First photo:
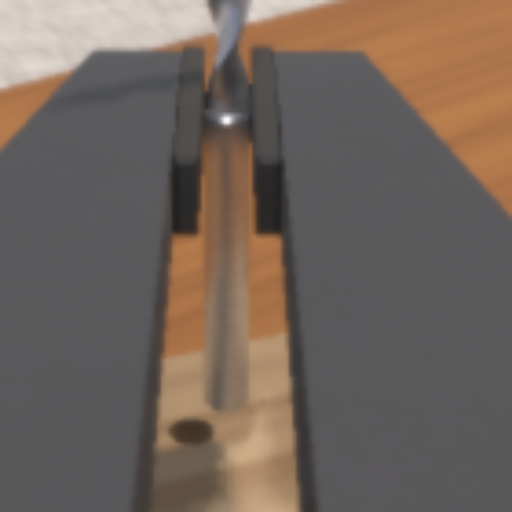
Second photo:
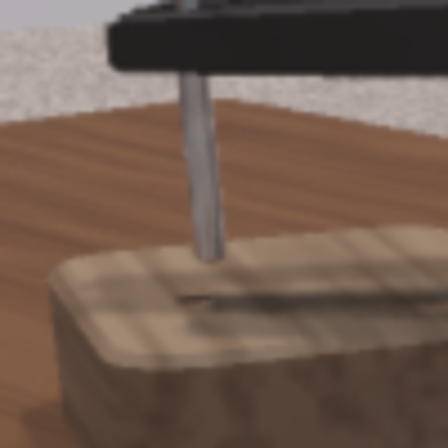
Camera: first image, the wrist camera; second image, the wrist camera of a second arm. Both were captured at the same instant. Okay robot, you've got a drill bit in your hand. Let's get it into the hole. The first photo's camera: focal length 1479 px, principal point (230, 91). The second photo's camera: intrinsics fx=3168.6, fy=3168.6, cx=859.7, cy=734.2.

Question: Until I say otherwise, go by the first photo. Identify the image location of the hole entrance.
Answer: (191, 431)
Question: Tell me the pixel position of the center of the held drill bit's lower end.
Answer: (225, 402)
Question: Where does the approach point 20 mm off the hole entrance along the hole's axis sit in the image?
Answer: (191, 192)
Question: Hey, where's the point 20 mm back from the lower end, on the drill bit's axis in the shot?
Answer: (227, 154)
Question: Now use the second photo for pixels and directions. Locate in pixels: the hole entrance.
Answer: (193, 298)
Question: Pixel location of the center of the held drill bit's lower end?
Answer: (211, 259)
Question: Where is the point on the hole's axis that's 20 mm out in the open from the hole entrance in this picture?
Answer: (173, 107)
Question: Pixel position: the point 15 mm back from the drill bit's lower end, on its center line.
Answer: (197, 116)
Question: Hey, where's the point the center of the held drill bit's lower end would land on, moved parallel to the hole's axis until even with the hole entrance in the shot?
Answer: (215, 293)
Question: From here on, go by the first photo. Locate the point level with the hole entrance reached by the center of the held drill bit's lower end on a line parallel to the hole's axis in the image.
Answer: (225, 444)
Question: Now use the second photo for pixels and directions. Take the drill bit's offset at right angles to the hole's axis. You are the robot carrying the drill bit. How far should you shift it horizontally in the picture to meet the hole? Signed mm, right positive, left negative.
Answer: -2.3 mm
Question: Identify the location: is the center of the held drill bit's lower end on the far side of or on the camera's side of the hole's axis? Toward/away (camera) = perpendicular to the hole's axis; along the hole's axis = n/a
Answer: far side
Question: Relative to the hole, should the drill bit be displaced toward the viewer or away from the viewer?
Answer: Toward the viewer
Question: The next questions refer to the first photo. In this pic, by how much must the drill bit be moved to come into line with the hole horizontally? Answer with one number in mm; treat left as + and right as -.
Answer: +2.6 mm
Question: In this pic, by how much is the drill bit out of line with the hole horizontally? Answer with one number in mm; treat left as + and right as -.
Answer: -2.6 mm
